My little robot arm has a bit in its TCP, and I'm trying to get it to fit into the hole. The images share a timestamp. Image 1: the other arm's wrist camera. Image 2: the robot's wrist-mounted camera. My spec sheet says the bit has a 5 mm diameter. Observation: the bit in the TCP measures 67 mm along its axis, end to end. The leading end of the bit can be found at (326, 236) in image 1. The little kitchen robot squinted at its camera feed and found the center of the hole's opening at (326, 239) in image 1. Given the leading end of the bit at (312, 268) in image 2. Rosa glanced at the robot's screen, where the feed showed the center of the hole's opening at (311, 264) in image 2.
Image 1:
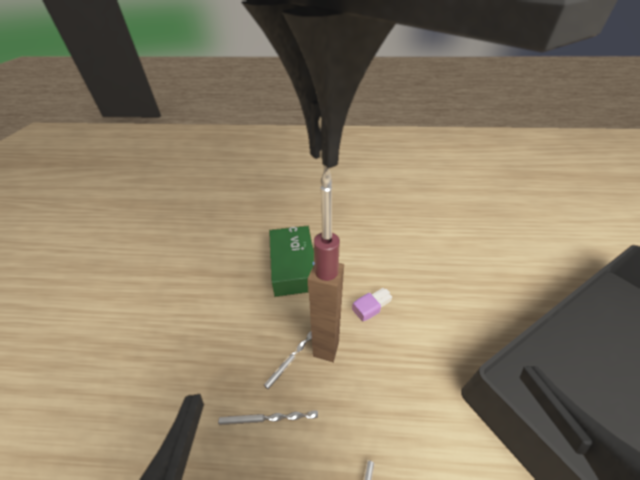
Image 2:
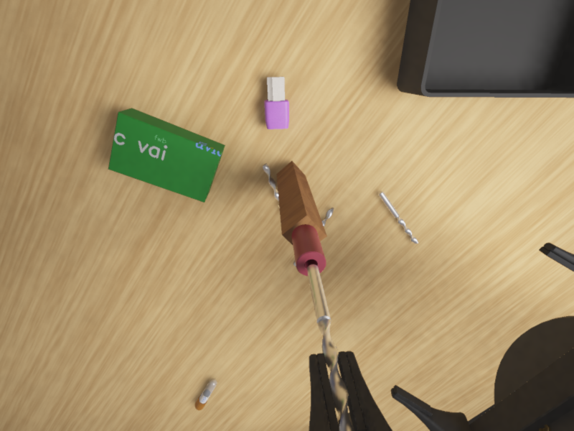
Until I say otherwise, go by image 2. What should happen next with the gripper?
It's lined up and straight, so slide it straight in.

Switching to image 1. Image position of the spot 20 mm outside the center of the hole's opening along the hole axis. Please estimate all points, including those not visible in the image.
(326, 209)

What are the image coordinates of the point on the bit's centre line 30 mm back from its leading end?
(326, 186)

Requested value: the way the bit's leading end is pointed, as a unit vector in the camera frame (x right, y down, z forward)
[0.02, 0.71, 0.70]

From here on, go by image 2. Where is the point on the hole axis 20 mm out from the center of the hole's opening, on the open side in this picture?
(318, 295)

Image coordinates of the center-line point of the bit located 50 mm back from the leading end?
(335, 377)

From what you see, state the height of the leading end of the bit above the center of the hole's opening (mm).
2.6 mm

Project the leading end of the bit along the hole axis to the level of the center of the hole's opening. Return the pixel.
(311, 264)

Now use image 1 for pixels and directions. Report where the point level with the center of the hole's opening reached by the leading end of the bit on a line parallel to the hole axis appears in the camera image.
(326, 240)
